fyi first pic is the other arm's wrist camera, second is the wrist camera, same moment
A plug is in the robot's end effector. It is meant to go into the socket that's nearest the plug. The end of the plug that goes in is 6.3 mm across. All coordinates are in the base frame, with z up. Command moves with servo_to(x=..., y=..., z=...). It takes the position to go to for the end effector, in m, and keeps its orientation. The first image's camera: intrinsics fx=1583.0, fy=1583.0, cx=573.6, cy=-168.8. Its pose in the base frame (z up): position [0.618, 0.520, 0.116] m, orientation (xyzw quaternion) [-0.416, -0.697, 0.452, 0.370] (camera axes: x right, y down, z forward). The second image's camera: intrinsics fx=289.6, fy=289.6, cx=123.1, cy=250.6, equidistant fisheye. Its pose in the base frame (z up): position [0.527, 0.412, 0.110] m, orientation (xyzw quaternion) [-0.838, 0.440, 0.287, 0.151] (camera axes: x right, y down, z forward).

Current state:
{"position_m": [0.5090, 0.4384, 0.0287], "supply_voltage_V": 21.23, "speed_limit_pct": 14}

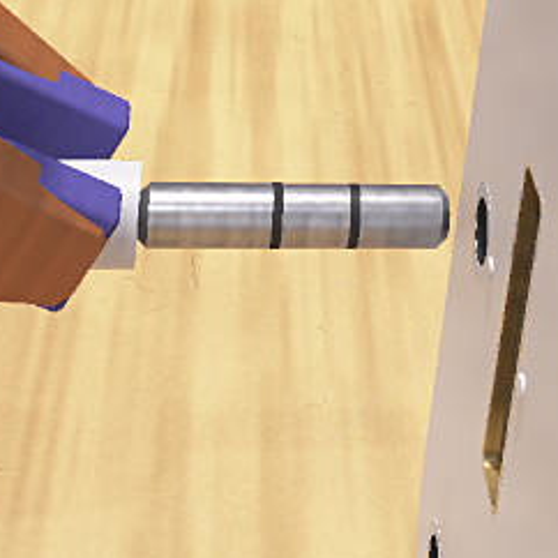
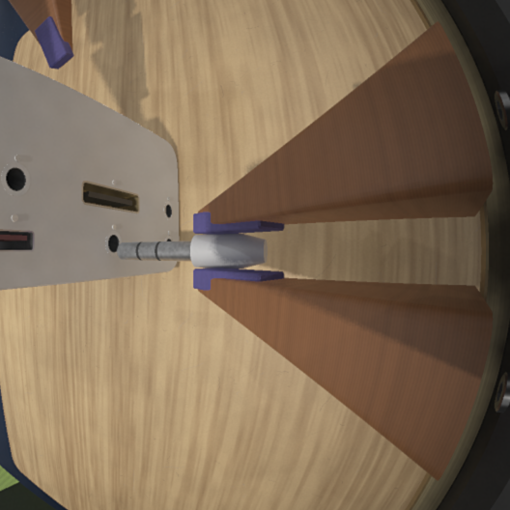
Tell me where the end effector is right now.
[0.5090, 0.4384, 0.0287]
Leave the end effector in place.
servo_to(x=0.5090, y=0.4384, z=0.0287)
